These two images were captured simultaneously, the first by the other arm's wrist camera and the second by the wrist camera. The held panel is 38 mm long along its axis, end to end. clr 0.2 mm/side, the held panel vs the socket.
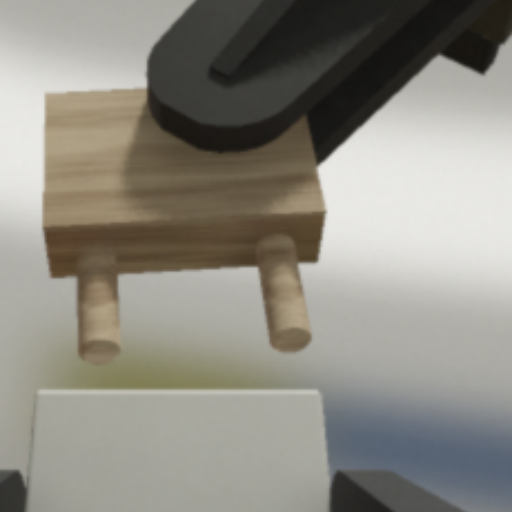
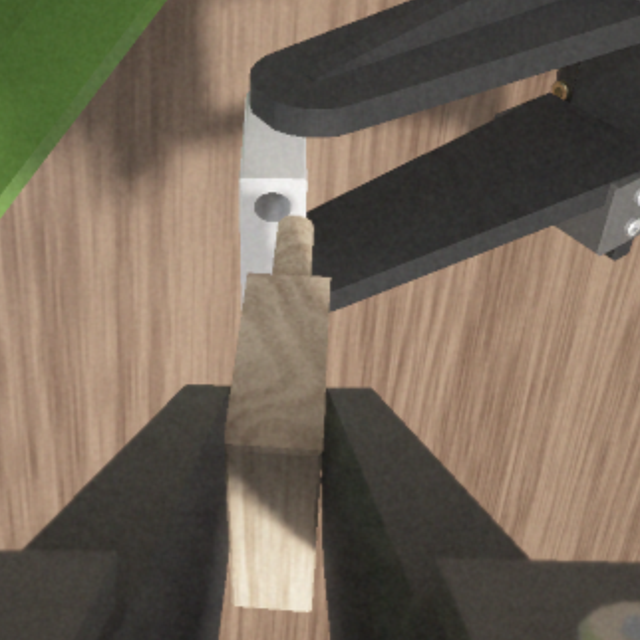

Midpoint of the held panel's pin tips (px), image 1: (195, 350)
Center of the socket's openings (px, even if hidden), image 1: (178, 409)
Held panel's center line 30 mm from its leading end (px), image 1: (176, 155)
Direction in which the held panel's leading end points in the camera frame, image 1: [0.07, 0.78, -0.63]
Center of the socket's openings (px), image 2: (272, 265)
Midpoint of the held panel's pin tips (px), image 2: (294, 281)
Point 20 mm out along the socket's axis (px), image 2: (269, 368)
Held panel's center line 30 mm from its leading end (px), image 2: (277, 471)
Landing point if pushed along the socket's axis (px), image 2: (294, 255)
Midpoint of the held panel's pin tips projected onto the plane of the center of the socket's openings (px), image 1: (196, 395)
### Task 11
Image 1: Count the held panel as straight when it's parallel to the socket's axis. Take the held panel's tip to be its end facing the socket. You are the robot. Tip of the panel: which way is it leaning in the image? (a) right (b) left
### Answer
a
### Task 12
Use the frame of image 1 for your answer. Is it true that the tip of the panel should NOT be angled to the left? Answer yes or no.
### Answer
no
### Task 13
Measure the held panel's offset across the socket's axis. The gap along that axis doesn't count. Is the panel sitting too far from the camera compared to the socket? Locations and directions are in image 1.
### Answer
No
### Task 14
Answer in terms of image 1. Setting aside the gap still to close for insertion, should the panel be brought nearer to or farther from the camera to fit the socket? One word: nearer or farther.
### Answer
farther
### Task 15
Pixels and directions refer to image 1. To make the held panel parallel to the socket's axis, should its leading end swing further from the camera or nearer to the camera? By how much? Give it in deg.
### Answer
Further, 3°
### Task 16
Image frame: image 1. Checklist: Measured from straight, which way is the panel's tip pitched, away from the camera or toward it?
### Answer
The tip is pitched 3° toward the camera.
